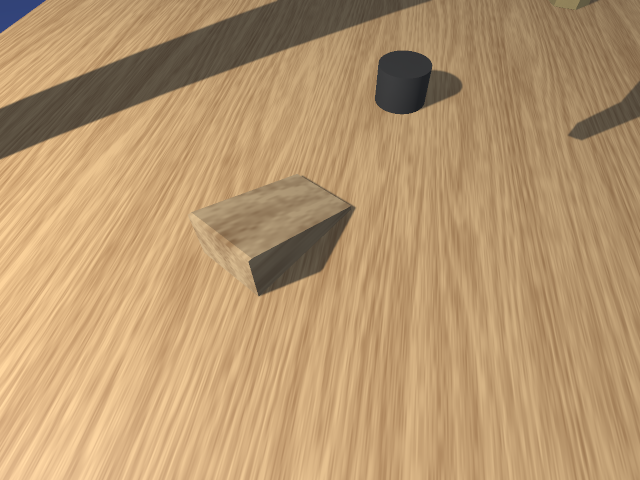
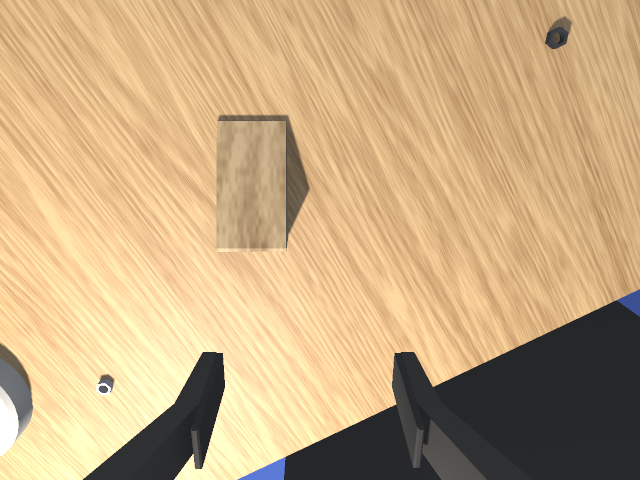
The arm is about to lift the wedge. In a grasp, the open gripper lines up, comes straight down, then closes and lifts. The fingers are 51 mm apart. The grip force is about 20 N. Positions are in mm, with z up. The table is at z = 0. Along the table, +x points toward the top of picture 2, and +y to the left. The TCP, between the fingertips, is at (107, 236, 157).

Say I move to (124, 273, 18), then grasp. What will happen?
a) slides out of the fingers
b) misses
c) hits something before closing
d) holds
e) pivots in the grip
d

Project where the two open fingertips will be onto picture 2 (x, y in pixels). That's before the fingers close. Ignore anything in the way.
(202, 201) and (290, 201)

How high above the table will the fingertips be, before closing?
18 mm

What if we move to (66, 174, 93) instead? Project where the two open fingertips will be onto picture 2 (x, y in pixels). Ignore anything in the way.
(386, 361) and (494, 361)

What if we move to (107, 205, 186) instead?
(327, 440) and (536, 439)

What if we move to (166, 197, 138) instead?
(351, 164) and (519, 165)

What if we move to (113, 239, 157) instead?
(212, 354) and (383, 354)

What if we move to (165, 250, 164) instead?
(143, 185) and (353, 187)

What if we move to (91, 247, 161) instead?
(188, 424) and (355, 423)
